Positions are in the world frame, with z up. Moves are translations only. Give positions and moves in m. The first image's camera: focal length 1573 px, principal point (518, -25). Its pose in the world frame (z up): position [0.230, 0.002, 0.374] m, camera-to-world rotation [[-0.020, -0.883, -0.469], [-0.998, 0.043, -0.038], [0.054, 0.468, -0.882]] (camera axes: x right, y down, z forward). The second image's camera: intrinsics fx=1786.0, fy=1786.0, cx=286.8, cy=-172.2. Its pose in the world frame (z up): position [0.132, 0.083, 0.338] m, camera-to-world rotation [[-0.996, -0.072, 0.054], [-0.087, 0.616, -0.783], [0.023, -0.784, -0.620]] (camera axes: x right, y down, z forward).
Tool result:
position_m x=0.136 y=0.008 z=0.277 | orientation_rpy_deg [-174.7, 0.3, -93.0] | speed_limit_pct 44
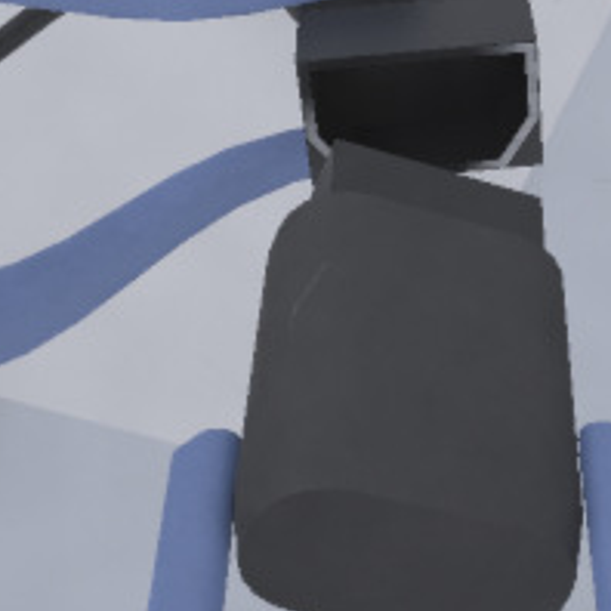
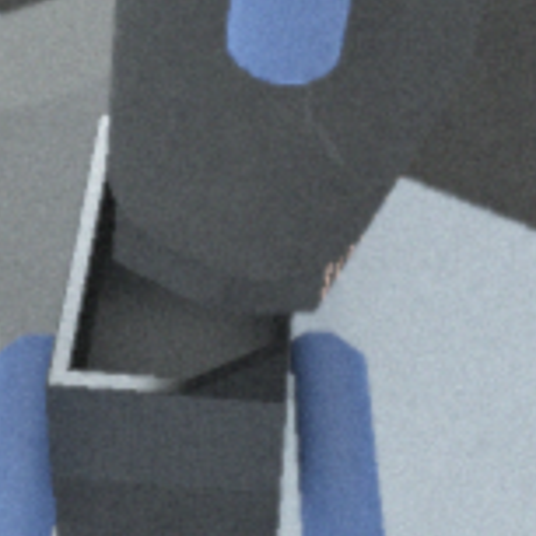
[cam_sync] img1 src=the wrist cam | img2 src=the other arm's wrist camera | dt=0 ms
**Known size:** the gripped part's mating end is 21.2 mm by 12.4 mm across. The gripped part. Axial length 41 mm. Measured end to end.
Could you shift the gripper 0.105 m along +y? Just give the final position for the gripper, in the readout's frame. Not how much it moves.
x=0.136 y=0.113 z=0.277

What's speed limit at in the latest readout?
44%

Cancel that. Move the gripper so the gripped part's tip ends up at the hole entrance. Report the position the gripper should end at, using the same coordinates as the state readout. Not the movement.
x=0.143 y=0.007 z=0.269
